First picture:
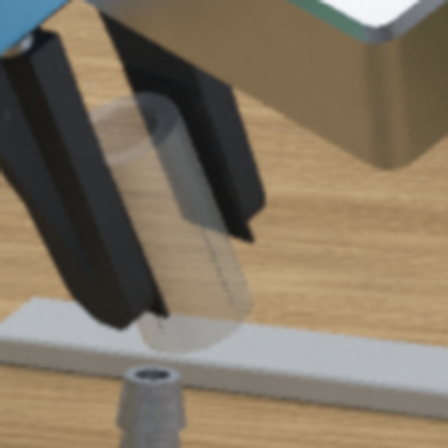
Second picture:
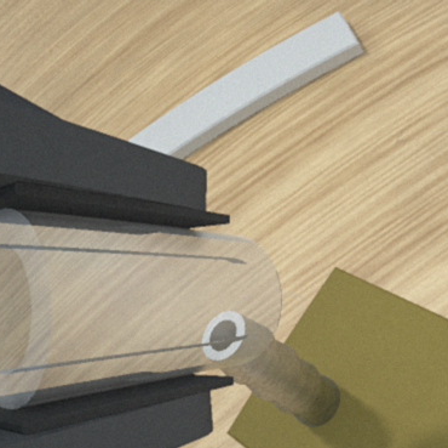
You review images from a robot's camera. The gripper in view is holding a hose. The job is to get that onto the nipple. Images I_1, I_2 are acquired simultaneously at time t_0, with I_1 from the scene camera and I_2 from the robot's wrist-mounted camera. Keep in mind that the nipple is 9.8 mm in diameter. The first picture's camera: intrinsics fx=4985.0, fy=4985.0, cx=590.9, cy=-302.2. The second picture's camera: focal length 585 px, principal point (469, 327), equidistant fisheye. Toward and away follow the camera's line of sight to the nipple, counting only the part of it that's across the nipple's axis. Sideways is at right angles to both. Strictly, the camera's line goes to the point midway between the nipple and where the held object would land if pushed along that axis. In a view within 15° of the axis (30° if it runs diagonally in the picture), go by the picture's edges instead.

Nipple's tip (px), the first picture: (152, 374)
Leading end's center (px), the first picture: (197, 317)
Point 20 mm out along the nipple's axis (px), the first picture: (157, 232)
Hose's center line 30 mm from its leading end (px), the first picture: (126, 142)
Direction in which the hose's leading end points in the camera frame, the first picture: [0.27, 0.83, 0.49]
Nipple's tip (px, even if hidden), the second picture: (223, 335)
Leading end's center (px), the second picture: (229, 300)
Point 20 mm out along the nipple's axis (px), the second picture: (130, 265)
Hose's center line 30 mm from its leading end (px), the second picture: (20, 308)
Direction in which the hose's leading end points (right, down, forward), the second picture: [0.24, -0.06, 0.97]
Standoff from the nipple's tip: 10.3 mm
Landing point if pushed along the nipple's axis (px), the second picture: (271, 334)
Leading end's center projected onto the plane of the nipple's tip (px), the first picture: (194, 390)
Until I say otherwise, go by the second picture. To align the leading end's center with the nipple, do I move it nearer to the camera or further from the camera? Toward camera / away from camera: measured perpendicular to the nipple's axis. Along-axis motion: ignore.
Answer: Further
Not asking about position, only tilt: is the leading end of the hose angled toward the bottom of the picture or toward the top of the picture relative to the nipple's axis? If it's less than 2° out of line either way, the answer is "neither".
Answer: Up
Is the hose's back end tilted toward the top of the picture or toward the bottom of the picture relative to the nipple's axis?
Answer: Down
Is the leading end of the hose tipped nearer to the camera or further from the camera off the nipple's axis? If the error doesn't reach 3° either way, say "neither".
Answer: Further
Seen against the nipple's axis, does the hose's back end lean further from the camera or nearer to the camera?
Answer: Nearer
